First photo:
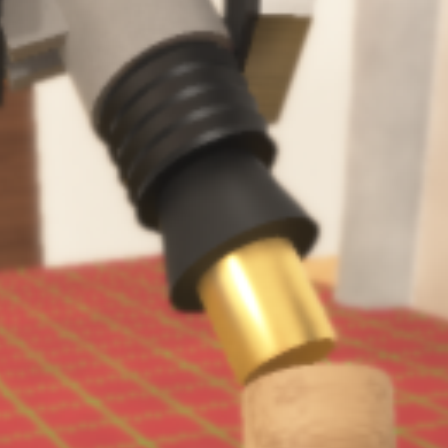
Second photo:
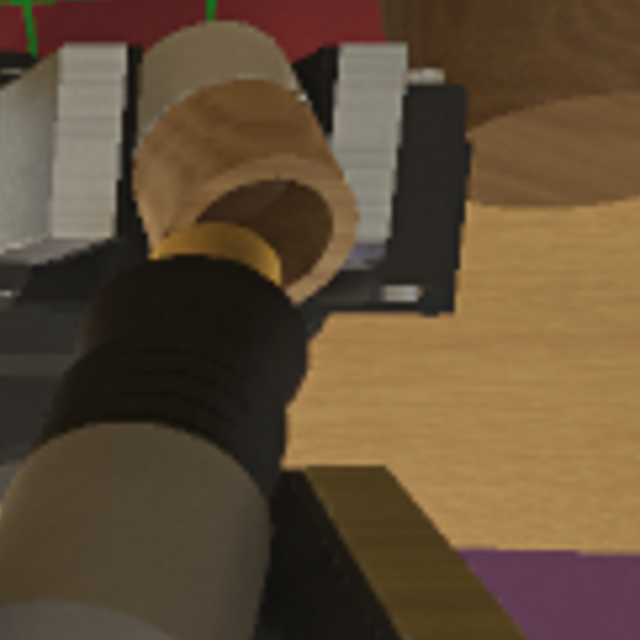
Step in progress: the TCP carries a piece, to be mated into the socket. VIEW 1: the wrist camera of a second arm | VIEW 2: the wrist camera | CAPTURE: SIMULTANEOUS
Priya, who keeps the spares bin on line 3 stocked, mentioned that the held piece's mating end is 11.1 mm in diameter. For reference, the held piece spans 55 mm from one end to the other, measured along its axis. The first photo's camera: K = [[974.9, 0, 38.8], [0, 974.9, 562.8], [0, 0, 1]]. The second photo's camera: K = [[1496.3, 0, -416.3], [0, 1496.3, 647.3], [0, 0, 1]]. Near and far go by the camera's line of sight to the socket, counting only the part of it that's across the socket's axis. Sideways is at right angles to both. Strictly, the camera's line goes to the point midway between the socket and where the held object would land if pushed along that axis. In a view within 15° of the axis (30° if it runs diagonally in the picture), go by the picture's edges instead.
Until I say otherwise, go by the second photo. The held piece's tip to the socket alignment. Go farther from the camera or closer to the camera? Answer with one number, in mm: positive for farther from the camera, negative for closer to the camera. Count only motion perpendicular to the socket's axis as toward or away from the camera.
-0.3

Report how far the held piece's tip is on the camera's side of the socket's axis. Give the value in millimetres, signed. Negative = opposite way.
-0.3

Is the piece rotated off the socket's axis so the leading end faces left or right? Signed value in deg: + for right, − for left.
16

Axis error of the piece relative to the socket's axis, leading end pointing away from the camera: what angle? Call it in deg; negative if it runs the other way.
13

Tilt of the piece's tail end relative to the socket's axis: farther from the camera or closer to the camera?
closer

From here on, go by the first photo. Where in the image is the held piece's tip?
[288, 364]

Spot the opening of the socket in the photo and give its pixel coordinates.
[314, 390]

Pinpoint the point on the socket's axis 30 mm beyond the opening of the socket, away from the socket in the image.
[300, 142]

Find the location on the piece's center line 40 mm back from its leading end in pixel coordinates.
[149, 62]

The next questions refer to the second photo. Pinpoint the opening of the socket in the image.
[256, 242]

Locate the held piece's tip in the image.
[212, 279]

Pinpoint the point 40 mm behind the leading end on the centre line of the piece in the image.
[120, 568]

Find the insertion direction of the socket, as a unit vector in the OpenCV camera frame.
[0.08, -0.73, 0.67]

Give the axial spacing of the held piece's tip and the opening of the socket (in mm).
2.0 mm

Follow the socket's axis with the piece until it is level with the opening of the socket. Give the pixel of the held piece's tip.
[207, 266]

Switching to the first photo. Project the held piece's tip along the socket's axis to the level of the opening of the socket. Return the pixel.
[289, 382]
